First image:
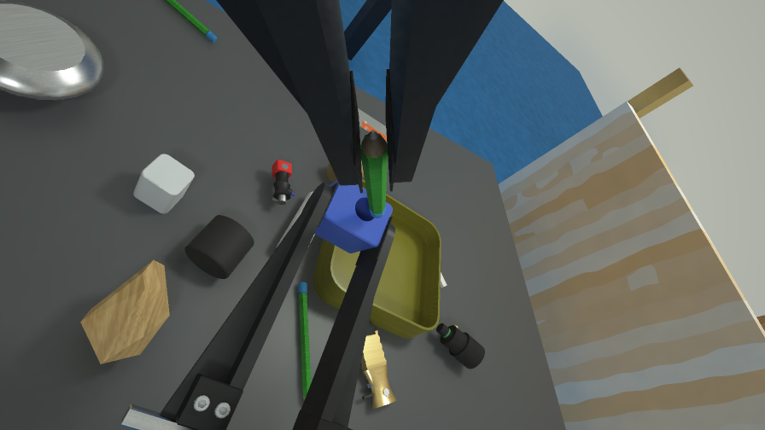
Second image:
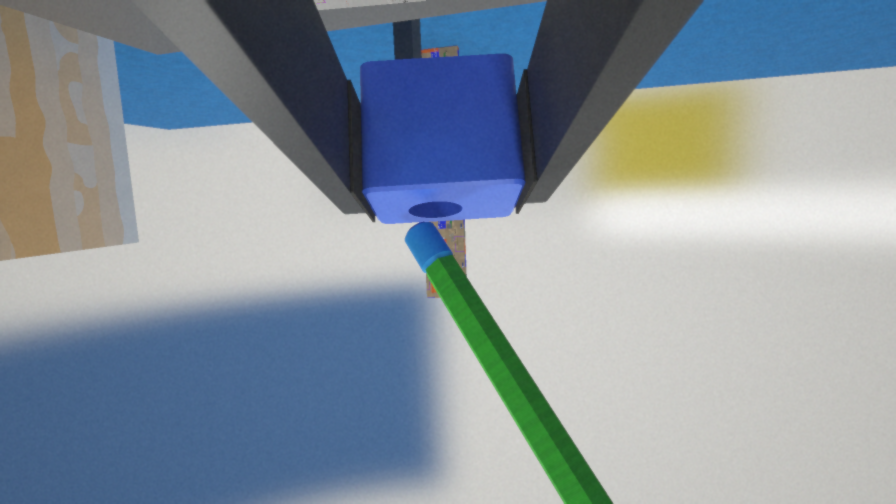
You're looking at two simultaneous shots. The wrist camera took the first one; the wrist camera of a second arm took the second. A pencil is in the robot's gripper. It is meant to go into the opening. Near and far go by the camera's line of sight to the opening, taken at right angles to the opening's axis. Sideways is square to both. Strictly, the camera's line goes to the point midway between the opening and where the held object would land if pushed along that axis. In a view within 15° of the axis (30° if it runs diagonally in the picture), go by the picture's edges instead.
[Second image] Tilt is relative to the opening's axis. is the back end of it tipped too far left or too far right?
right
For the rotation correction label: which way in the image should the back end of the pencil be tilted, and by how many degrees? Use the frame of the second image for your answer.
Left, 25.6°
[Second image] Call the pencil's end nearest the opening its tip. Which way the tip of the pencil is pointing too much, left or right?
It points too much to the left.
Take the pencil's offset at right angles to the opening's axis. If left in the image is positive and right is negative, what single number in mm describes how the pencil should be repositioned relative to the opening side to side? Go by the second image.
-4.4 mm
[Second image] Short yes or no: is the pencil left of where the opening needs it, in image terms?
Yes
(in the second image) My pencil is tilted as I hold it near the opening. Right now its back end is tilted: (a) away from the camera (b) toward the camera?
b
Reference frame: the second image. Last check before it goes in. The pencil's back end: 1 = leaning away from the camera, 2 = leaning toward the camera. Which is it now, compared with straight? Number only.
2
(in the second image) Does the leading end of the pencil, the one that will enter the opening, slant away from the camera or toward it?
away
